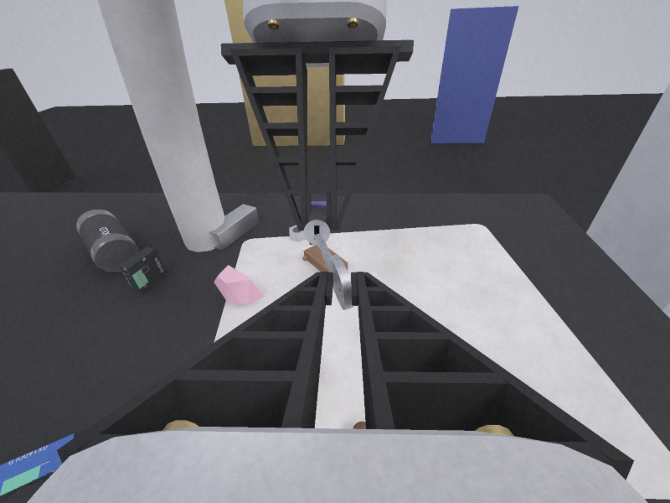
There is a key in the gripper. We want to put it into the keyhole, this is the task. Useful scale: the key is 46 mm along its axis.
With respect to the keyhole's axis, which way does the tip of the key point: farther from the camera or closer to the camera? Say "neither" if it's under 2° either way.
Closer
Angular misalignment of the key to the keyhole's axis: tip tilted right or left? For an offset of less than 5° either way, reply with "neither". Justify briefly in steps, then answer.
Tip at [317, 237]
30 mm back along its center line: [335, 273]
If it were straight, that would be at [311, 262]
The difference has a component of 27.1 px right
At about 2.48 px/mm, that's 27.1 / 2.48 = 10.9 mm
Its tail end leans asin(10.9 / 30) = 21° that way, so its tip points left
Answer: Left
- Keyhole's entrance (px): [316, 232]
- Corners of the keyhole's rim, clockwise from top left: [313, 225], [319, 225], [319, 239], [314, 239]
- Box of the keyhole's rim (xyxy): [313, 225, 319, 239]
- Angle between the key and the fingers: 24°
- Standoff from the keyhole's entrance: 3.6 mm
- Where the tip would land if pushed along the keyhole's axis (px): [317, 234]
